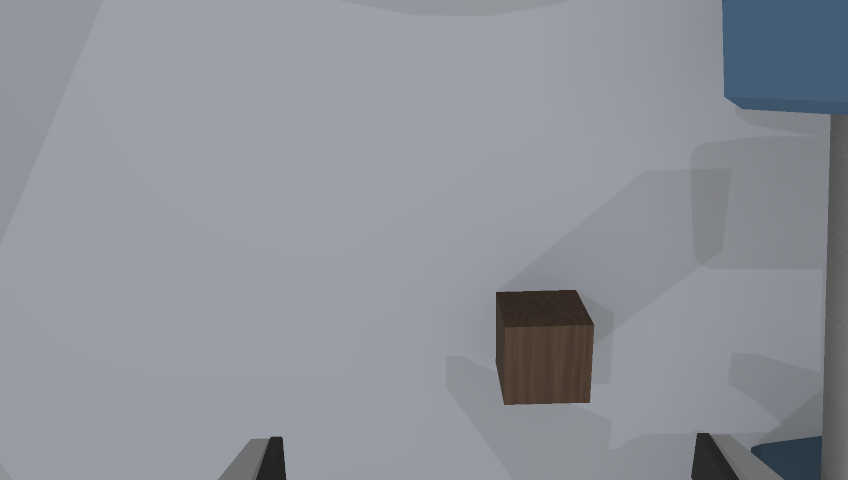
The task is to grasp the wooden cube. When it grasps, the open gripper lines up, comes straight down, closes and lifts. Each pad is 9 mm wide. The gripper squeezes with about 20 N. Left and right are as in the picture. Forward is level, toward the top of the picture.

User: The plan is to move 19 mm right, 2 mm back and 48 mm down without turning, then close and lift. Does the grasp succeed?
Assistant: No.

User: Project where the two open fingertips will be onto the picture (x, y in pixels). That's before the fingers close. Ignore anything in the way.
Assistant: (405, 337) and (698, 334)

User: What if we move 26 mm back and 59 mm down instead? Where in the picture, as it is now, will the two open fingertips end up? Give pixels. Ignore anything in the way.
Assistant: (333, 400) and (596, 398)

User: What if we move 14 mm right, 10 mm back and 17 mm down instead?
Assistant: (379, 447) and (729, 444)

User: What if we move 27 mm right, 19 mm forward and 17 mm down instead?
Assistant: (447, 307) and (823, 303)

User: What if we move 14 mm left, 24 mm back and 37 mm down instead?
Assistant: (257, 445) and (556, 442)

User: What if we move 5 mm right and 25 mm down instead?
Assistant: (333, 379) and (671, 376)
